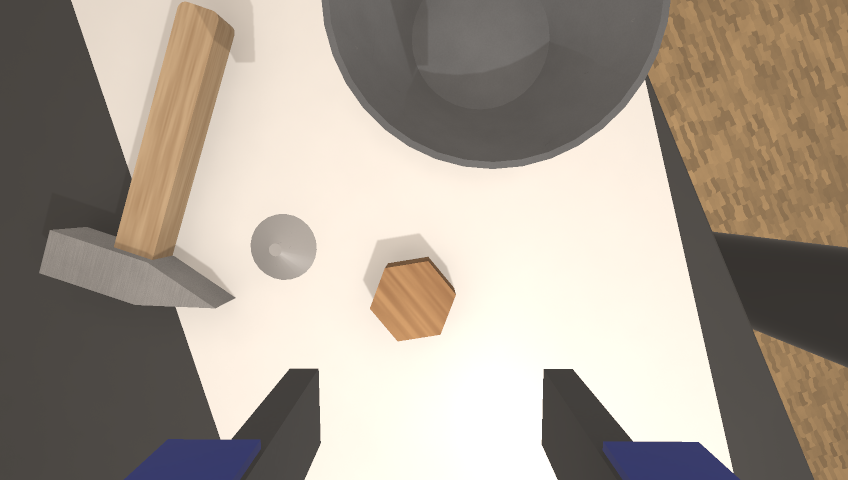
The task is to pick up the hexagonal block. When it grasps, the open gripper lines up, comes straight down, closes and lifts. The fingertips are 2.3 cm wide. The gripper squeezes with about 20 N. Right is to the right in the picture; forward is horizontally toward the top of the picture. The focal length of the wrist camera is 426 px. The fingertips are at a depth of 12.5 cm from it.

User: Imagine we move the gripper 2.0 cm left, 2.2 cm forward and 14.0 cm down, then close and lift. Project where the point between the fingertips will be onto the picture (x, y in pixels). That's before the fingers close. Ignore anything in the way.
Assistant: (397, 261)

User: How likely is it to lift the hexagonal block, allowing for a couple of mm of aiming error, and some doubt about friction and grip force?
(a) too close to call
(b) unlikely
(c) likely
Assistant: a

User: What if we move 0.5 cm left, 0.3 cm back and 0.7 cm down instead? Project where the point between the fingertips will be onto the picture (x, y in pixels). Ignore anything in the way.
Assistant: (416, 405)

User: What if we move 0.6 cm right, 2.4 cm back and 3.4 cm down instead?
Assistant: (446, 422)

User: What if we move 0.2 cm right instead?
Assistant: (439, 405)

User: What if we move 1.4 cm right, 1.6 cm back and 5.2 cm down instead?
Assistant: (464, 381)

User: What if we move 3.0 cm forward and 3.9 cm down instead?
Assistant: (430, 278)

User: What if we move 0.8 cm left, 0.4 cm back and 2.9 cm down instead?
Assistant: (407, 376)

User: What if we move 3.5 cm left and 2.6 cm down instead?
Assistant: (332, 369)

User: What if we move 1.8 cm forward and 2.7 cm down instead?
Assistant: (430, 319)
